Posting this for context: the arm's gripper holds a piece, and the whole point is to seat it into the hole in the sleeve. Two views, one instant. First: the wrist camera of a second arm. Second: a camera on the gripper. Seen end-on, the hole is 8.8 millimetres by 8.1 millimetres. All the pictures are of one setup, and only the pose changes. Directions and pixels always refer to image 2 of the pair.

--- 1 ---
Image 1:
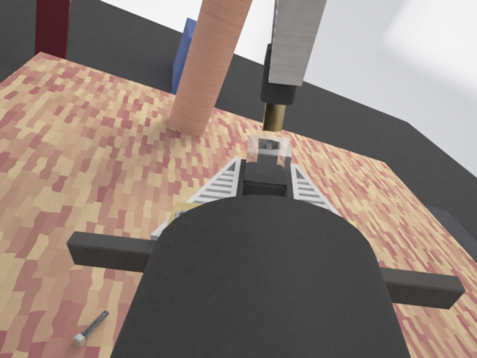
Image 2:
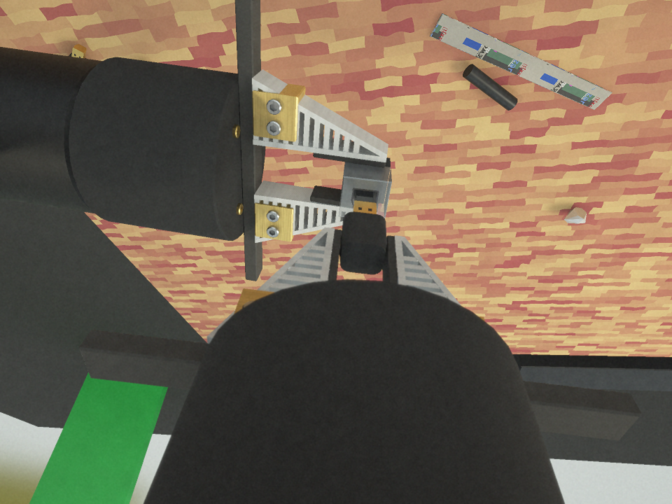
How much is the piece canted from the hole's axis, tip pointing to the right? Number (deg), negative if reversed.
0
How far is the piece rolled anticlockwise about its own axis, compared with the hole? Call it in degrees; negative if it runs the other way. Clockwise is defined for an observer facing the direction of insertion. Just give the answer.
0
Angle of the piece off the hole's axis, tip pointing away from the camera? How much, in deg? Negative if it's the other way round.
0
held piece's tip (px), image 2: [364, 210]

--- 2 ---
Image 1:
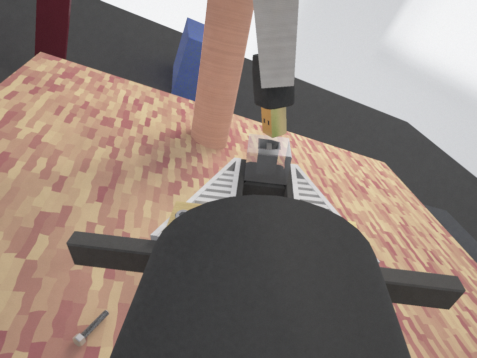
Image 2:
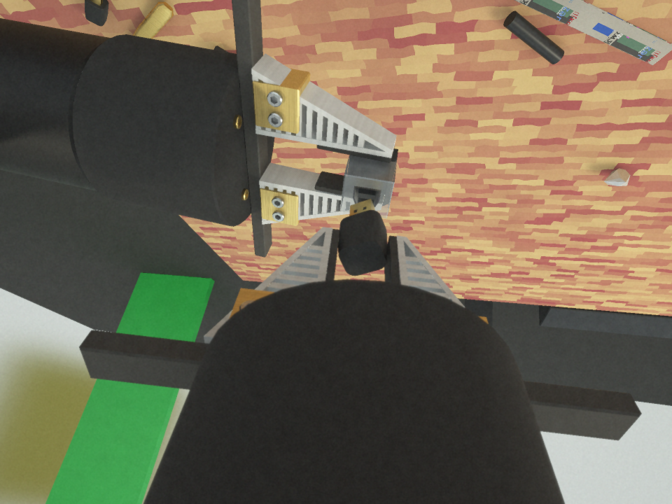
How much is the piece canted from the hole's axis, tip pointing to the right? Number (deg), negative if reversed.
-4
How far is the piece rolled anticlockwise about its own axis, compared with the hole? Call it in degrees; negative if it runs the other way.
28
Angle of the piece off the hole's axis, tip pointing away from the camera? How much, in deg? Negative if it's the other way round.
10
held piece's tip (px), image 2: [364, 210]

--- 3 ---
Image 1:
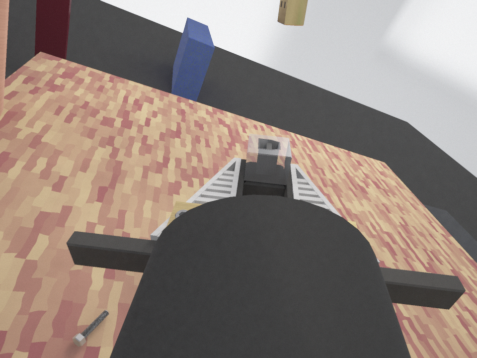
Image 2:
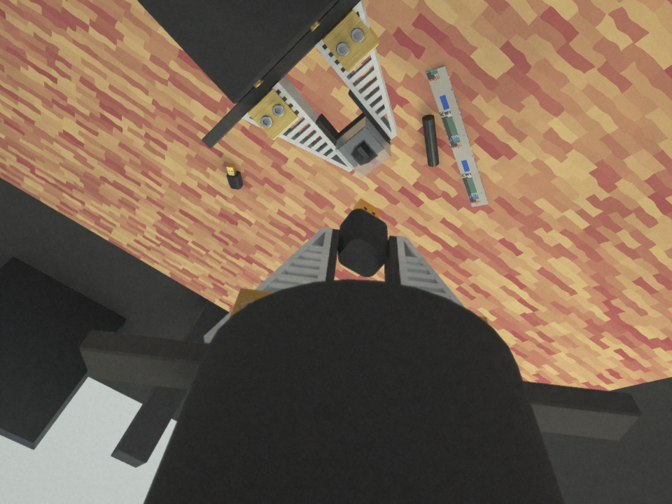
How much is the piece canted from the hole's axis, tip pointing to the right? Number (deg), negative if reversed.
0
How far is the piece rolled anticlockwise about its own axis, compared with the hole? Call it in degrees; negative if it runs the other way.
16
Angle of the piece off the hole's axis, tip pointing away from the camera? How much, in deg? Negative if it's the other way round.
0
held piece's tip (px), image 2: [363, 210]

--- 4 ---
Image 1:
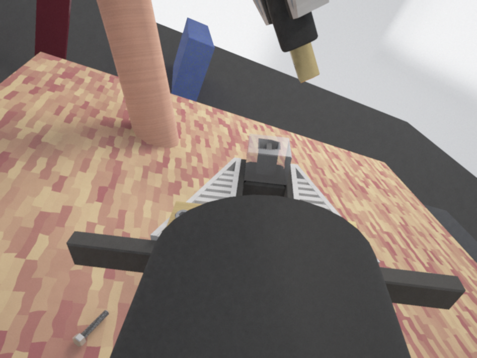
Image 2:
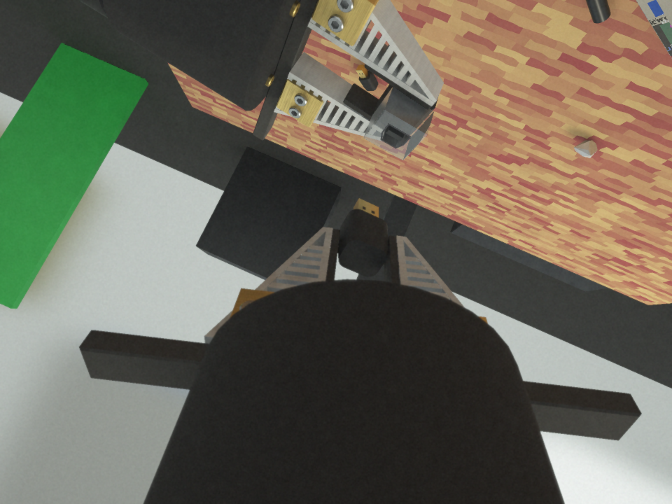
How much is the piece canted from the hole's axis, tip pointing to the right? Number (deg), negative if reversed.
-9
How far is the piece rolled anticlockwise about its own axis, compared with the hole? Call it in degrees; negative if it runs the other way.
2
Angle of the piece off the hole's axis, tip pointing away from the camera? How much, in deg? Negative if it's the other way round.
27
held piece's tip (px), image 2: [364, 210]
